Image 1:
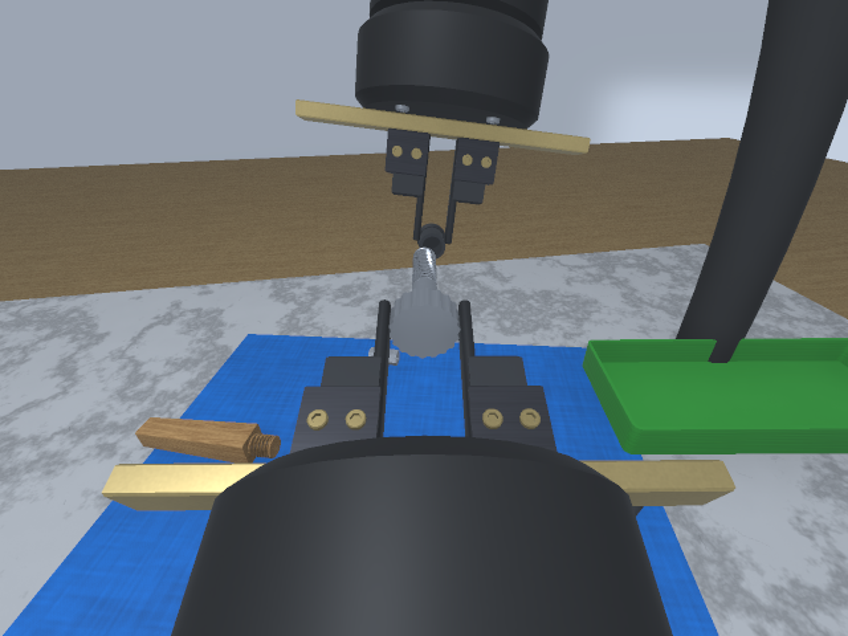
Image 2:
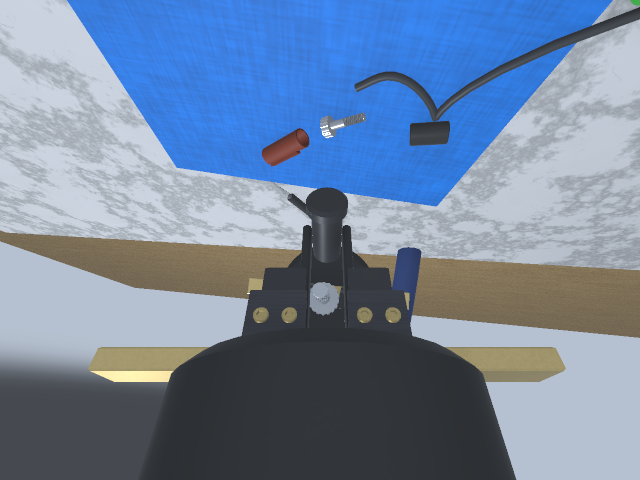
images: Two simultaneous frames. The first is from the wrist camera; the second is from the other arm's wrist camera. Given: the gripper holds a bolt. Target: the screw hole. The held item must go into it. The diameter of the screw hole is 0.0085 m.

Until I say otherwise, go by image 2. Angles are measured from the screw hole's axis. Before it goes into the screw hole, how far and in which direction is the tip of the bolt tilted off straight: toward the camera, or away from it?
20° toward the camera
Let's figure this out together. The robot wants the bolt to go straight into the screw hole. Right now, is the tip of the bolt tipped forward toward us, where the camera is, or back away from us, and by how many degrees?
Forward toward us, 20 degrees.
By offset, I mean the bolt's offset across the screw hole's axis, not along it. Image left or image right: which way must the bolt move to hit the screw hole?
Image right
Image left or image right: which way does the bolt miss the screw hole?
Image left
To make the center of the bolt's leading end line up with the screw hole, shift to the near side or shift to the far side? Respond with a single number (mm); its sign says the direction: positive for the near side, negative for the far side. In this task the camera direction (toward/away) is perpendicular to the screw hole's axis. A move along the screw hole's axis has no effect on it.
-1
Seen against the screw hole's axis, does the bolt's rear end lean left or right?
Right
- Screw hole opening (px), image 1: [432, 246]
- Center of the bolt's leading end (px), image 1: [424, 256]
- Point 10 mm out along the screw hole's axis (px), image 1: [432, 250]
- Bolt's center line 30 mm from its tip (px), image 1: [424, 309]
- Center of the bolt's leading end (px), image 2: [319, 289]
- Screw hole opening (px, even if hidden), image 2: [326, 251]
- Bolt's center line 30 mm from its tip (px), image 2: [323, 297]
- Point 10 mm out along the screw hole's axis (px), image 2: [326, 264]
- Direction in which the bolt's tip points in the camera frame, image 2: [-0.04, -0.32, -0.95]
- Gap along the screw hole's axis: 31 mm
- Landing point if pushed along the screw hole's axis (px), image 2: [318, 253]
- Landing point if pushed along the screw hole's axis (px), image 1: [424, 243]
